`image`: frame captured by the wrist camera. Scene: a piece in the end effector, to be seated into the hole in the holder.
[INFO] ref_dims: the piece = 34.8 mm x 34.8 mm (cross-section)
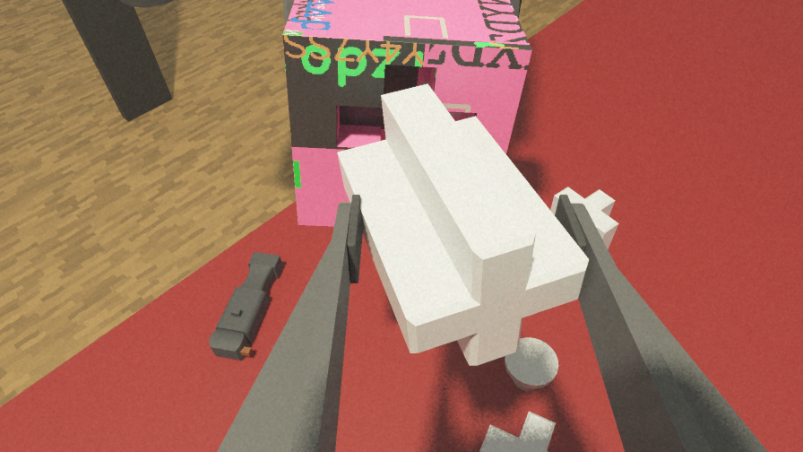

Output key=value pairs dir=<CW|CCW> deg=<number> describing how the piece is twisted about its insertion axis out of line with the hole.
dir=CCW deg=9
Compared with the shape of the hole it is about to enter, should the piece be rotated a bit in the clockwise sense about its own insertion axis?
Yes
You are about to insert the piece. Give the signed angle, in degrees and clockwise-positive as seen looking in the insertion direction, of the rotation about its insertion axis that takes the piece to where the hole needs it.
+9°
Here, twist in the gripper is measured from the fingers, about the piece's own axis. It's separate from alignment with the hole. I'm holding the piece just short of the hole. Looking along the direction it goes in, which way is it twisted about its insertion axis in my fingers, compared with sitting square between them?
Counterclockwise
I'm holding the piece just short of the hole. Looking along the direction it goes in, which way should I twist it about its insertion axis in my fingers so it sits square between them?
Clockwise
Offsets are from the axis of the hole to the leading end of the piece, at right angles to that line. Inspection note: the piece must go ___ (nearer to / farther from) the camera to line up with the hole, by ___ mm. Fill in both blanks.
Farther from, 2.6 mm
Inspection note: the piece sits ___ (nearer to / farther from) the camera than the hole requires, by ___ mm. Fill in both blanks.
Nearer to, 2.6 mm
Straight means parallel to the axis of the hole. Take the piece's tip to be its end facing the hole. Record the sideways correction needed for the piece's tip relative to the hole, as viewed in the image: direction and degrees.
Right, 17°
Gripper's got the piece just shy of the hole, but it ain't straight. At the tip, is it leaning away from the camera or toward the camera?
Toward
